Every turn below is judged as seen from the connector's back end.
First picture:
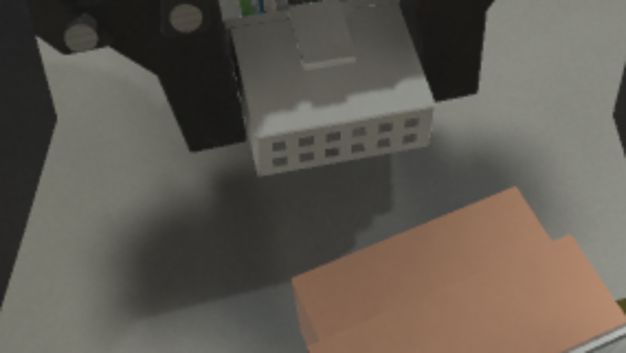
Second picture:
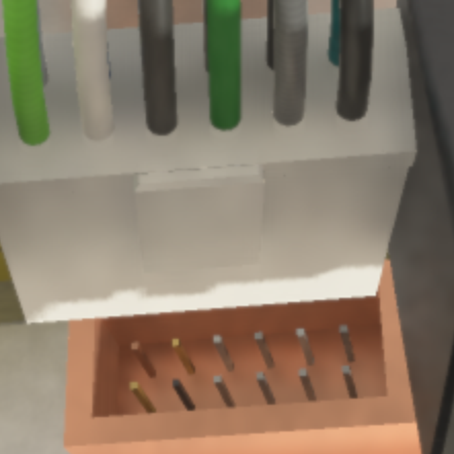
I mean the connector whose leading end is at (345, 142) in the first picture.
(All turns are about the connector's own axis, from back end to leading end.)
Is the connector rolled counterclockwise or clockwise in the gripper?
Counterclockwise
